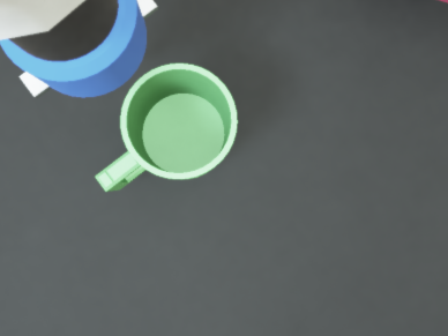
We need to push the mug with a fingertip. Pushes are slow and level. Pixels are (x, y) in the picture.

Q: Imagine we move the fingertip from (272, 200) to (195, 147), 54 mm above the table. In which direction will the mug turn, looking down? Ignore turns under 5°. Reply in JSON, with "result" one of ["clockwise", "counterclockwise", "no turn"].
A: {"result": "no turn"}
